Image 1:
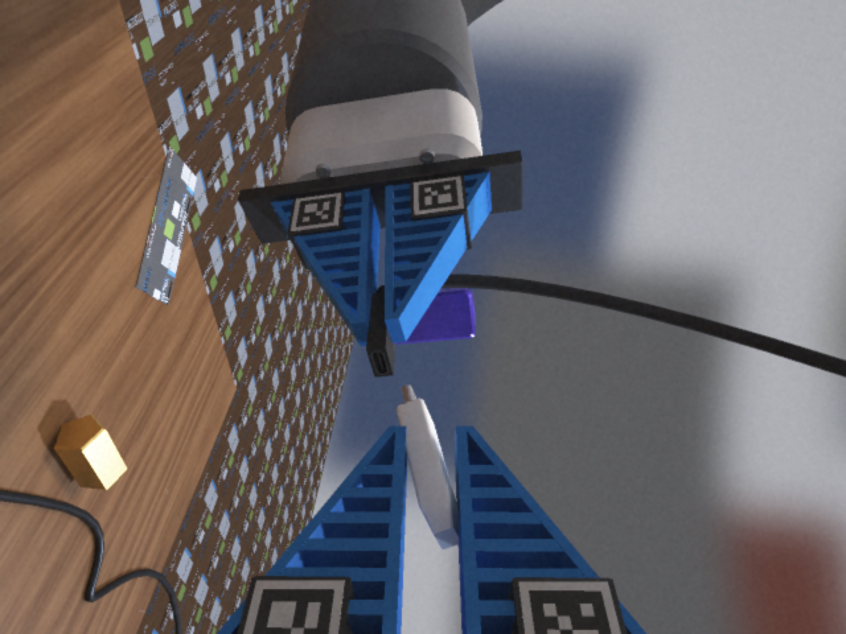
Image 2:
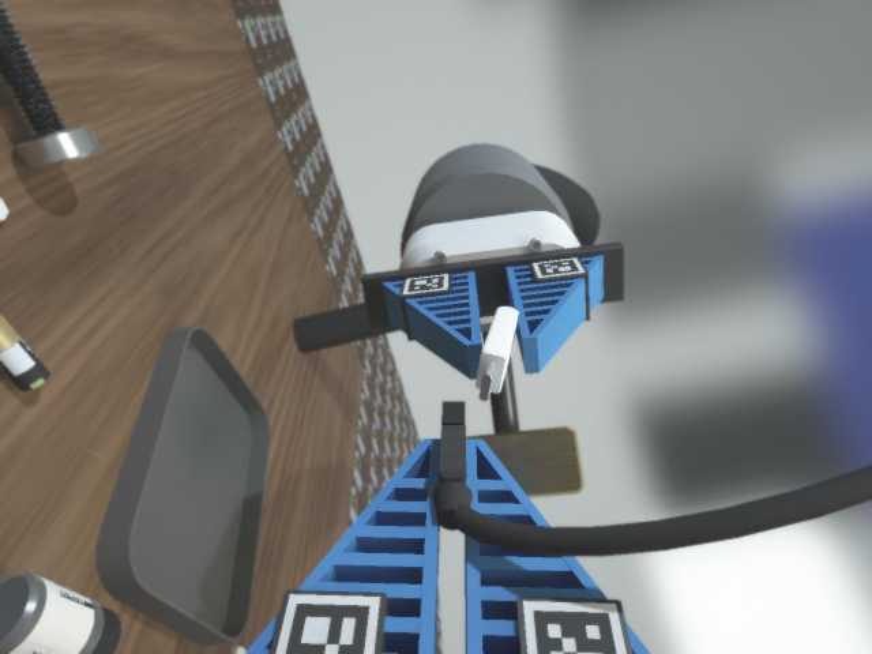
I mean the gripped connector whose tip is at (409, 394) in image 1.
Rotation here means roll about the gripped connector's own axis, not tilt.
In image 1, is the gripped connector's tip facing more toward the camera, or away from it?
away
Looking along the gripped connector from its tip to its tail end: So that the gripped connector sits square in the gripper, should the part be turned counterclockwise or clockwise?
counterclockwise
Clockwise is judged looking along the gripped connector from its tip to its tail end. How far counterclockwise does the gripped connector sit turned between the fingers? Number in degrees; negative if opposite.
-14.9
